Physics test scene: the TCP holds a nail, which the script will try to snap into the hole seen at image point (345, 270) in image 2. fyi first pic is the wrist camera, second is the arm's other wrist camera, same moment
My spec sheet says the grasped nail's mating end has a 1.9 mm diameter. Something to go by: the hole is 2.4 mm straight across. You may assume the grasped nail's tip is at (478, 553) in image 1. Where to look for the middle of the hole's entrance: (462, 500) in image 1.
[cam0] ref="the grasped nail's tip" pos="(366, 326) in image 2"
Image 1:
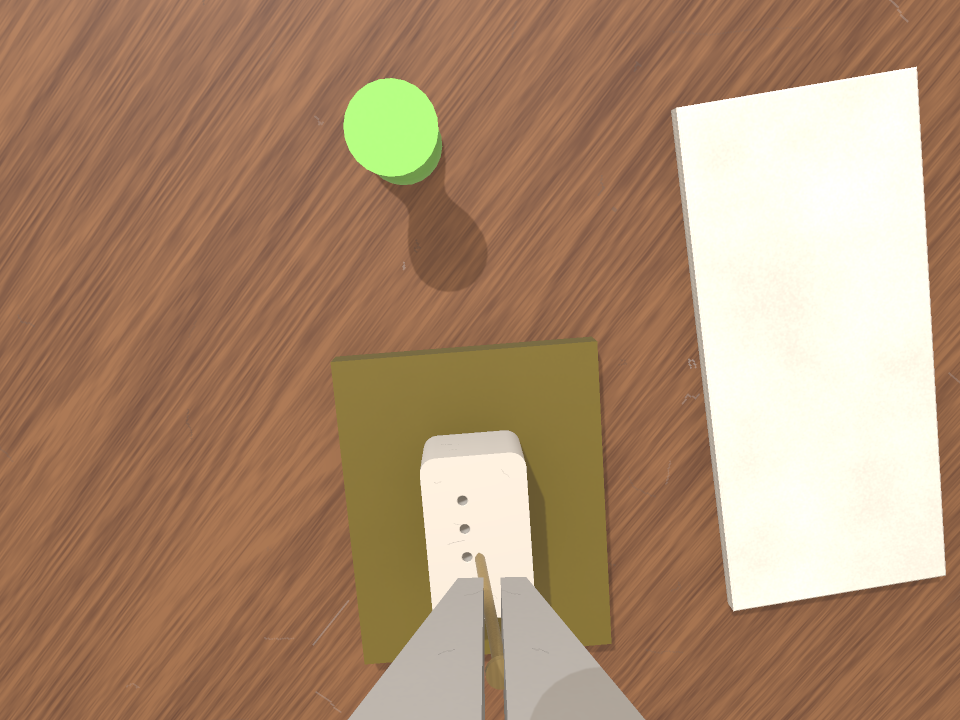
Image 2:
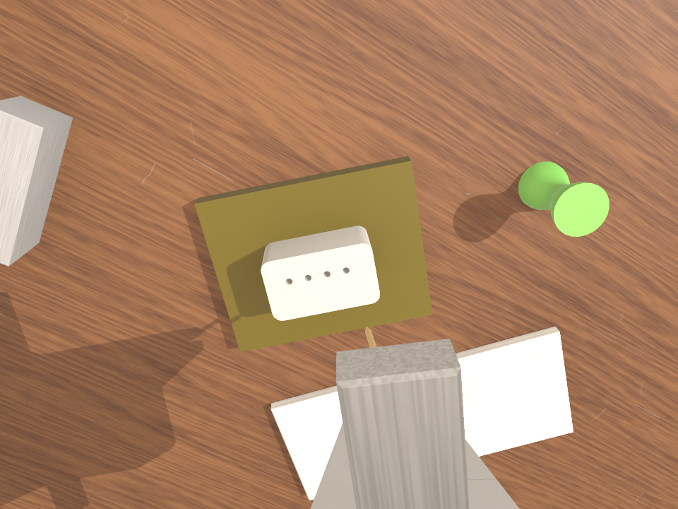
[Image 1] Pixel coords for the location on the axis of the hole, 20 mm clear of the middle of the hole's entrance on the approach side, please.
(462, 535)

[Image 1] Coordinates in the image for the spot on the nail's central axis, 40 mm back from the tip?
(499, 661)

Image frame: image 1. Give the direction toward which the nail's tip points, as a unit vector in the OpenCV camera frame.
[-0.07, -0.11, 0.99]

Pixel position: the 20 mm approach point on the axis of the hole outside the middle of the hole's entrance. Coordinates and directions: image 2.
(350, 295)

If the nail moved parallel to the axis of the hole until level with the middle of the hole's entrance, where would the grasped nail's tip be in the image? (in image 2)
(356, 276)

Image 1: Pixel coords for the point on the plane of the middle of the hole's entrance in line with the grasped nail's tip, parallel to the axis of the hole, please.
(474, 486)

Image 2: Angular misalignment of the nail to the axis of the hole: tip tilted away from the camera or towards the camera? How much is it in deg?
Towards, 3 deg

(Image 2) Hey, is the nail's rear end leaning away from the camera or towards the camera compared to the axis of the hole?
Away

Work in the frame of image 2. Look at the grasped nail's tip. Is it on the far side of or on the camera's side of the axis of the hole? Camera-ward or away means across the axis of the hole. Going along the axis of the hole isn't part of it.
Far side

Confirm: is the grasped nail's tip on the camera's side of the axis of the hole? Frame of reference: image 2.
No

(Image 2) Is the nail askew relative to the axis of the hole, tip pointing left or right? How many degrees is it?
Left, 4 deg

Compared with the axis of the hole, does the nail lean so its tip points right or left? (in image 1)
Left

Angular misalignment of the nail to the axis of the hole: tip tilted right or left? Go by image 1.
Left
